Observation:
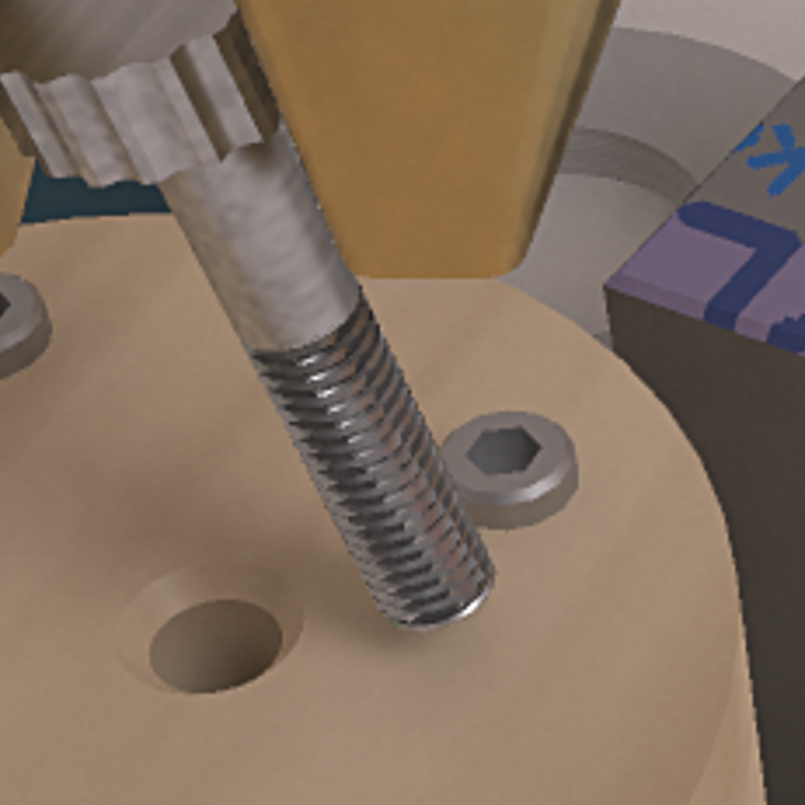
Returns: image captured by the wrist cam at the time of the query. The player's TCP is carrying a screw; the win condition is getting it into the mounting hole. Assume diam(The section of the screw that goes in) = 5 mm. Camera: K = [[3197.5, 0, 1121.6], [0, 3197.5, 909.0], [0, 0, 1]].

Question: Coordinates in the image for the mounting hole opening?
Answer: (209, 626)

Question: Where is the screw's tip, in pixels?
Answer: (438, 591)

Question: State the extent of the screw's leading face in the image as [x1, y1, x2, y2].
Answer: [381, 548, 496, 634]

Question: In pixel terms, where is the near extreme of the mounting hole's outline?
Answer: (220, 671)

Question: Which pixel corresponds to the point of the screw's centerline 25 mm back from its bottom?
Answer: (185, 83)

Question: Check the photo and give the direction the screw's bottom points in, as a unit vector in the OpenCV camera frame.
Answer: [0.18, 0.62, 0.76]

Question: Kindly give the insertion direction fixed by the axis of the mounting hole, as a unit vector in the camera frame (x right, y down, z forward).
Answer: [0.00, 0.64, 0.77]

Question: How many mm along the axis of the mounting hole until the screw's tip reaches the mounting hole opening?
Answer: 1.9 mm

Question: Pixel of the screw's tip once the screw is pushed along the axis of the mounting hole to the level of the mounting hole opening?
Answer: (446, 625)

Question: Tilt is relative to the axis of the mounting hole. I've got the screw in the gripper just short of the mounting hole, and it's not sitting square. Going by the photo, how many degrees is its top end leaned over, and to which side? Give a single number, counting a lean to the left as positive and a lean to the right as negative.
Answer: 10°

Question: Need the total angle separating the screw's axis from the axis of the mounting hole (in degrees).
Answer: 11°
